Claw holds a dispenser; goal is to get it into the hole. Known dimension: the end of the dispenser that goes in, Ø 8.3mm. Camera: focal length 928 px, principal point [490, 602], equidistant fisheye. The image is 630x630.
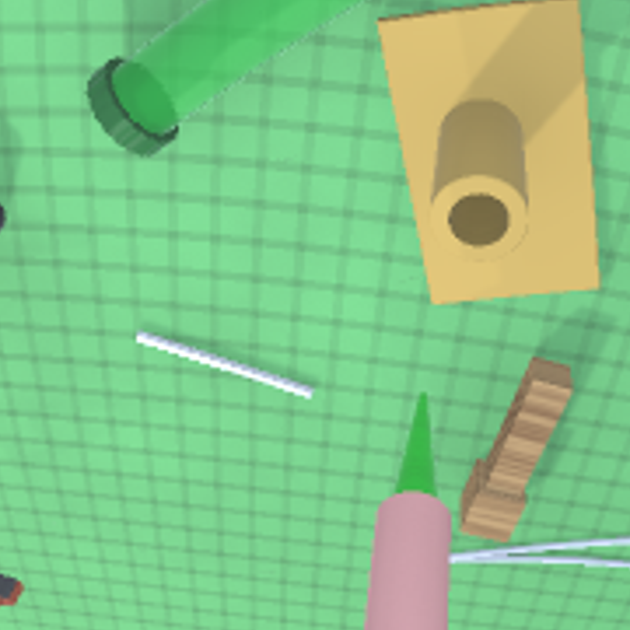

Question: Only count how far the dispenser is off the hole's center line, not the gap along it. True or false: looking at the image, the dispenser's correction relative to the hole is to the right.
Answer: True

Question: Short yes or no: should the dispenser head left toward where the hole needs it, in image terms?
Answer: No

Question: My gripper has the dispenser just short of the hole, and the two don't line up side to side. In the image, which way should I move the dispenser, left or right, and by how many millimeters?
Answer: Right, 9.4 mm
